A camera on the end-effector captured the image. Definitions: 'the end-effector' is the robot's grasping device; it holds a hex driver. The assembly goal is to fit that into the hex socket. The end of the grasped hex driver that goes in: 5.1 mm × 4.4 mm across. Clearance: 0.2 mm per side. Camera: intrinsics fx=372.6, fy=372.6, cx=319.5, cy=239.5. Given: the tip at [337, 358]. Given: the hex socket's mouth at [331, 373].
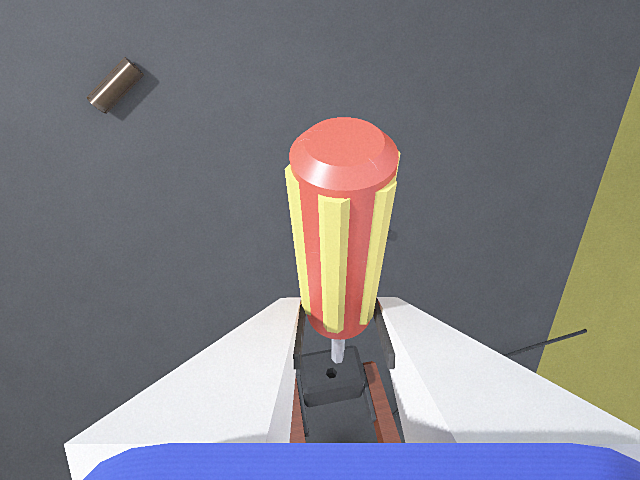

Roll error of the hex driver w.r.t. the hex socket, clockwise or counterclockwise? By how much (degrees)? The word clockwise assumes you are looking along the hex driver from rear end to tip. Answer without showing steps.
0°
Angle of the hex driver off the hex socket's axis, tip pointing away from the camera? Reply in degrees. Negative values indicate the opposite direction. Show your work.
If it were straight, the hex driver would be seen about 23° from end-on
It's seen about 22° from end-on
Its rear end leans 23 - 22 = 1° towards the camera, so its tip points away from the camera
Answer: 1
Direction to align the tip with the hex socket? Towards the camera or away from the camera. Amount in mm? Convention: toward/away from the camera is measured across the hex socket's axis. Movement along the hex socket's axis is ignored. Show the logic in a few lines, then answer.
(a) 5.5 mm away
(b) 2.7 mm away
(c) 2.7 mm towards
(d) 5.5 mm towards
Tip at [337, 358], hex socket at [331, 373]
Gap along the axis ≈ 23.5 mm
Pushed straight in, it lands at [336, 379]
Its miss has a component of 5.7 px towards the camera
Scale that way ≈ 2.14 px/mm
Offset = 5.7 / 2.14 = 2.7 mm
Answer: b
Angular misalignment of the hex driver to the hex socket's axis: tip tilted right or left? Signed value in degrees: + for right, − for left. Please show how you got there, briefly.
Tip at [337, 358]
50 mm back along its center line: [339, 296]
If it were straight, that would be at [340, 292]
The difference has a component of 1.0 px left
At about 3.21 px/mm, that's 1.0 / 3.21 = 0.3 mm
Its rear end leans asin(0.3 / 50) = 0° that way
Answer: 0
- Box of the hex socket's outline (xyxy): [325, 367, 336, 378]
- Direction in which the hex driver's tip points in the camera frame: [0.03, 0.63, 0.78]
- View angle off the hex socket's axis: 21°
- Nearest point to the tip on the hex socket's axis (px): [331, 351]
